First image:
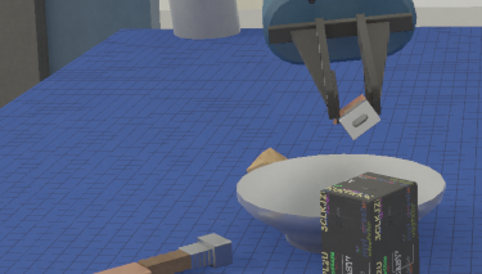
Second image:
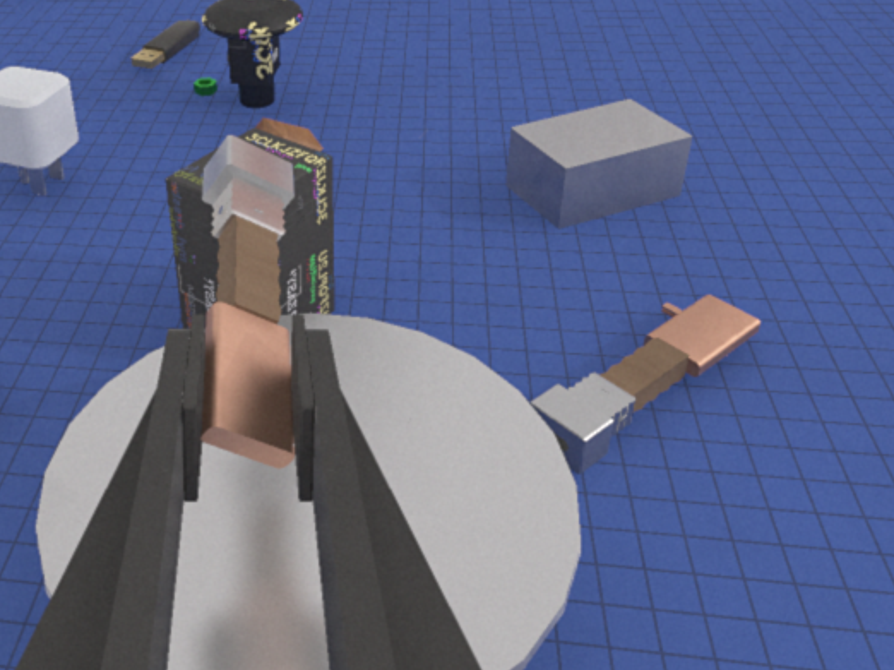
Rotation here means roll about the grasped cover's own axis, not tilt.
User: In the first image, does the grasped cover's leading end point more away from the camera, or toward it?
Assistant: Toward
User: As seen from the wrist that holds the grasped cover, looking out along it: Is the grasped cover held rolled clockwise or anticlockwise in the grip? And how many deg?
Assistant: Clockwise, 31°
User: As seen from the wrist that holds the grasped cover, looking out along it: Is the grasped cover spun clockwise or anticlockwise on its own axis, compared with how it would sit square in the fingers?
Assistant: Clockwise
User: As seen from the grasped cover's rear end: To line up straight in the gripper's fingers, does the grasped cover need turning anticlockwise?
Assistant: Yes
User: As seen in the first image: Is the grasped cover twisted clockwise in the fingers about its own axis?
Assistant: No
